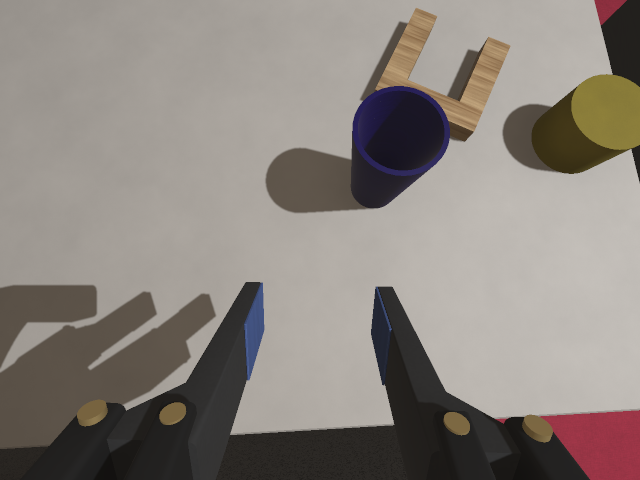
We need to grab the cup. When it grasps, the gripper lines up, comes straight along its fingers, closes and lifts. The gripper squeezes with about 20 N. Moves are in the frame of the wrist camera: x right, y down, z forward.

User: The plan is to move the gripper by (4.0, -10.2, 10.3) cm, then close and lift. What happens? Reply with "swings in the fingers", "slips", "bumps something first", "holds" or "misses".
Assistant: holds

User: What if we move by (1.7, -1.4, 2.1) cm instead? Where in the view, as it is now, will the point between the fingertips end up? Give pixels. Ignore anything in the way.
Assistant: (357, 266)

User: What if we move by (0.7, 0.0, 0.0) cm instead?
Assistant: (337, 308)
